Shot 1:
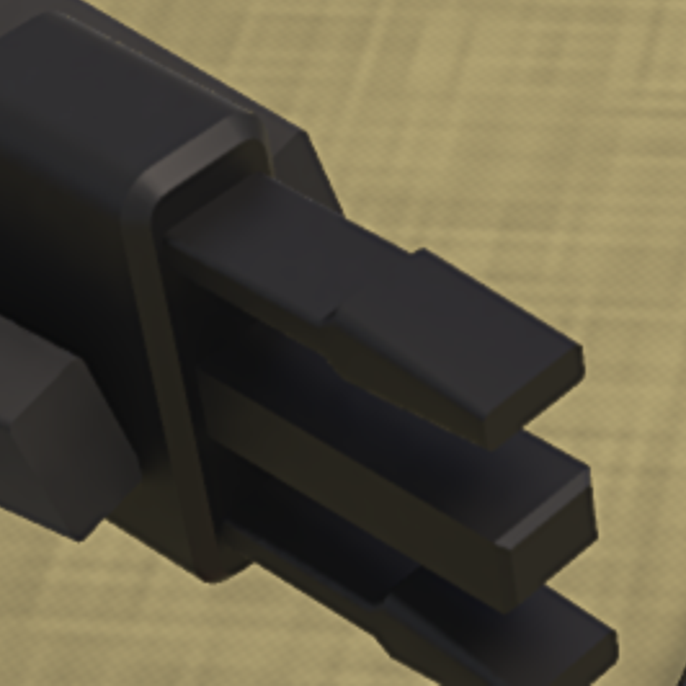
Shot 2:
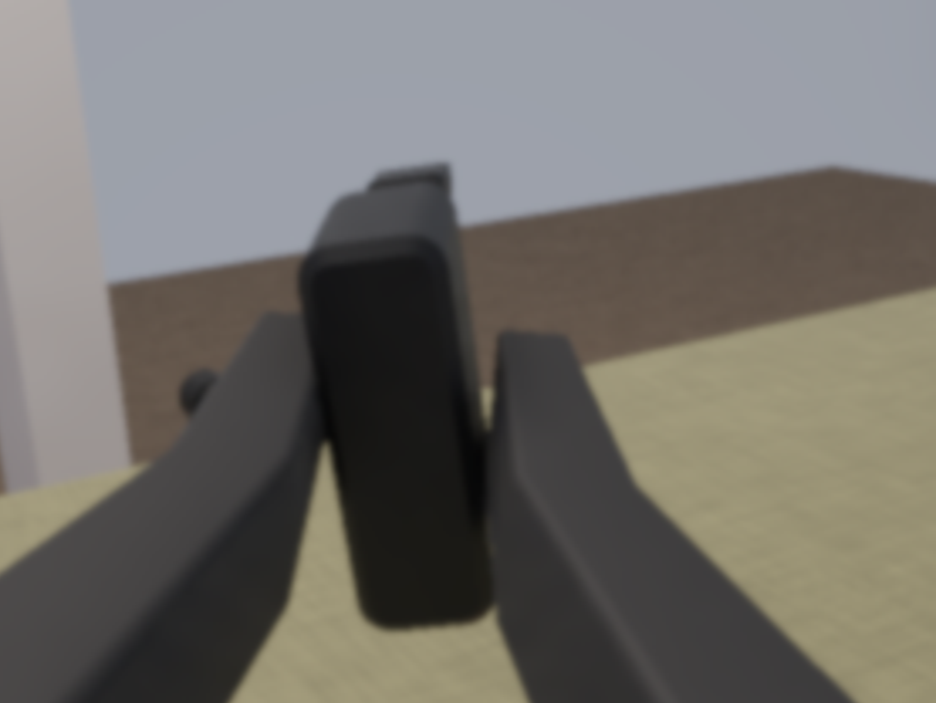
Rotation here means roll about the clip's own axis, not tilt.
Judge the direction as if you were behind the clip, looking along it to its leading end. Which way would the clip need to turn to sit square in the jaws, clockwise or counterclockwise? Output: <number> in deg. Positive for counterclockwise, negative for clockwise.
-13

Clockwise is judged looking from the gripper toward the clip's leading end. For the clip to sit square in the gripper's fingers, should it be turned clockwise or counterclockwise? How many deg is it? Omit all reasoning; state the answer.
clockwise, 13°

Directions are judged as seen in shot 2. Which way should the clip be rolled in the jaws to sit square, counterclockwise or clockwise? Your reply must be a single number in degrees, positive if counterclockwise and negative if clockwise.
-13

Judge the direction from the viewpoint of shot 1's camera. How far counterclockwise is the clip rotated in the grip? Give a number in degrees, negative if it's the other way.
-13

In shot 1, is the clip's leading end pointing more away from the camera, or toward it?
toward
